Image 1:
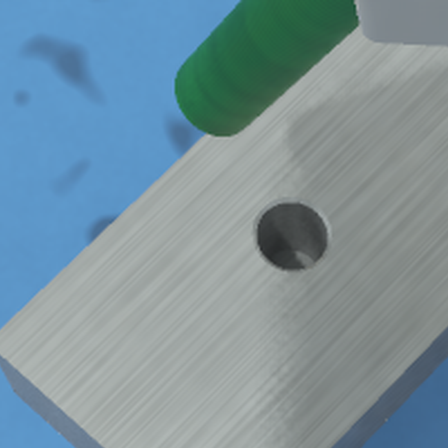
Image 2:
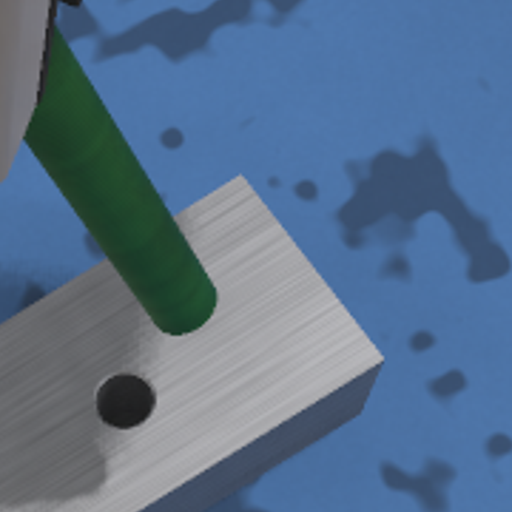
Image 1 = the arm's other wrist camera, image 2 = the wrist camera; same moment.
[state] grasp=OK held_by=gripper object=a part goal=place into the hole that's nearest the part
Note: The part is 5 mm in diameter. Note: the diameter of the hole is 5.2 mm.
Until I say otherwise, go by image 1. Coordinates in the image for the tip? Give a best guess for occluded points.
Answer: (215, 95)
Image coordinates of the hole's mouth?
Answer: (292, 234)
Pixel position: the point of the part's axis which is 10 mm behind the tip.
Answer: (283, 28)
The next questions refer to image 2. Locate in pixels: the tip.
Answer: (184, 305)
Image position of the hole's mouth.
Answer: (124, 399)
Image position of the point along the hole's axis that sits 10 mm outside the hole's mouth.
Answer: (121, 354)
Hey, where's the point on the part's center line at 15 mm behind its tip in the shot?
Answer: (103, 181)
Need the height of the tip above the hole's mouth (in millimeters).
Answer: 22
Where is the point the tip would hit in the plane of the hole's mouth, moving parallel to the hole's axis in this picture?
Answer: (178, 411)
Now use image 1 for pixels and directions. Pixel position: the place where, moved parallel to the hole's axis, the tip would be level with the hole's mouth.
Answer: (222, 231)
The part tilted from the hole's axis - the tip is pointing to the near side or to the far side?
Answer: far side
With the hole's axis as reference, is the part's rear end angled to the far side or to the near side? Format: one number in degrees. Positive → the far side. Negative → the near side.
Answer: -2
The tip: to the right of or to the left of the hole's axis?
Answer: left
